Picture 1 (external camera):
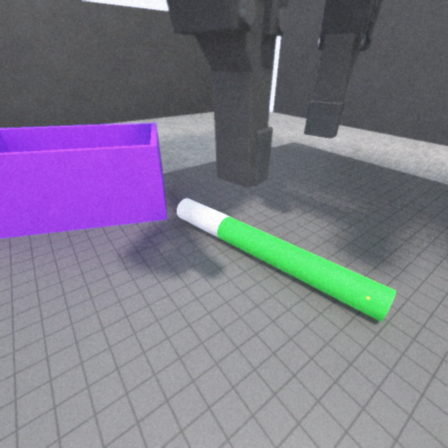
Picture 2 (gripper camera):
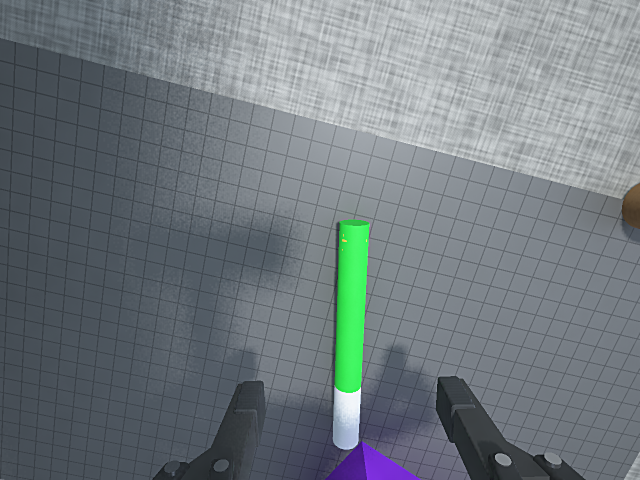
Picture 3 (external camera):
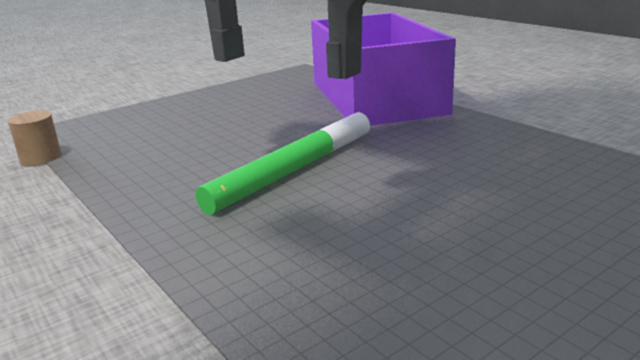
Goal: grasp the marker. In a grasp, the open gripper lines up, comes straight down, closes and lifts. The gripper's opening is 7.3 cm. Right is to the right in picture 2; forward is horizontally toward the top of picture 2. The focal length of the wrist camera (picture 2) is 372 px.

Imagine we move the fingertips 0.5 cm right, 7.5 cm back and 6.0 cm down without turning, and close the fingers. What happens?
It's held firmly, and lifts cleanly.
